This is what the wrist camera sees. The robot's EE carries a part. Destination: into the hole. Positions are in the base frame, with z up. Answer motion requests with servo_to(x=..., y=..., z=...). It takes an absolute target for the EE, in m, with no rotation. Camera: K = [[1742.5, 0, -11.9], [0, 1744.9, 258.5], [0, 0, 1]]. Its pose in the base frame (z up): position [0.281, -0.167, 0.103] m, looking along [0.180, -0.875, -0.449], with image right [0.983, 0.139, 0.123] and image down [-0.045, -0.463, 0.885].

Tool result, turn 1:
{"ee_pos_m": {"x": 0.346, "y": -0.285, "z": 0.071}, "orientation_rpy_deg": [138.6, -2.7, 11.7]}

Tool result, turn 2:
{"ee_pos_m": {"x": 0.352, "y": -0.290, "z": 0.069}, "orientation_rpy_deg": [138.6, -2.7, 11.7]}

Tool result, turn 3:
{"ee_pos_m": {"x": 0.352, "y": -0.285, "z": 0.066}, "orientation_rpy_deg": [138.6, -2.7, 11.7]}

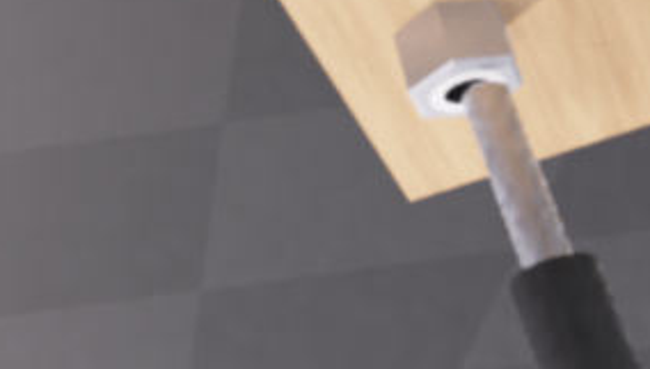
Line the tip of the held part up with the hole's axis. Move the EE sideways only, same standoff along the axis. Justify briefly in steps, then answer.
Now at {"x": 0.352, "y": -0.285, "z": 0.066}
Move by {"x": 0.000, "y": -0.003, "z": 0.000}
x: 0.352 + 0.000 = 0.352
y: -0.285 - 0.003 = -0.288
z: 0.066 + 0.000 = 0.066
So: servo_to(x=0.352, y=-0.288, z=0.066)
